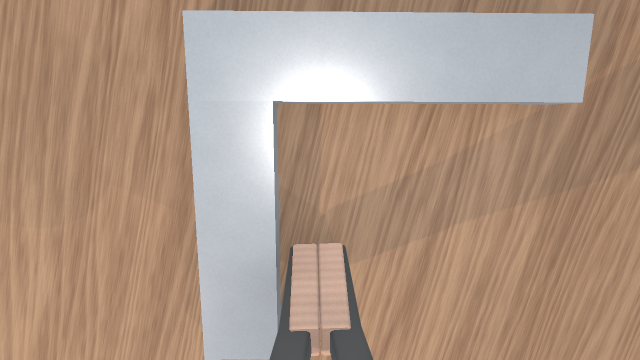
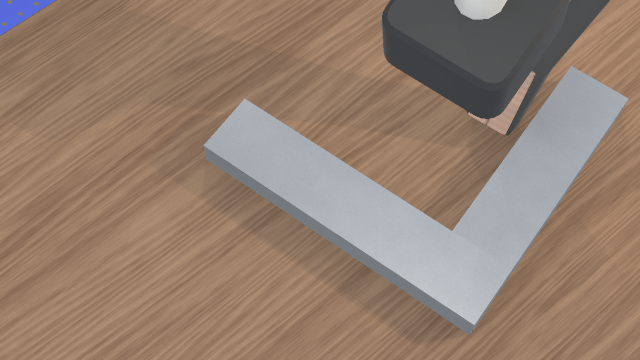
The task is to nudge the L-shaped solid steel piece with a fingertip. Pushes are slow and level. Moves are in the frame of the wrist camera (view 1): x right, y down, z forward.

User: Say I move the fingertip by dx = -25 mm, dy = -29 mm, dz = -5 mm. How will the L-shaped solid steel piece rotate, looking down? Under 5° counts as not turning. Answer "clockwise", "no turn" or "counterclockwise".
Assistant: clockwise

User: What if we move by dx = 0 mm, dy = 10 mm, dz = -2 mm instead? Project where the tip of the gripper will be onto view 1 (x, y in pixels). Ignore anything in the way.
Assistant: (318, 288)

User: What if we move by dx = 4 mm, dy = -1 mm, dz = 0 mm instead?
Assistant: (329, 255)

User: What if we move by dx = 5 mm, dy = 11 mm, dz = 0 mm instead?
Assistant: (333, 289)

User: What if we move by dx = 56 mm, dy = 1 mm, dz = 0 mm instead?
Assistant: (473, 261)
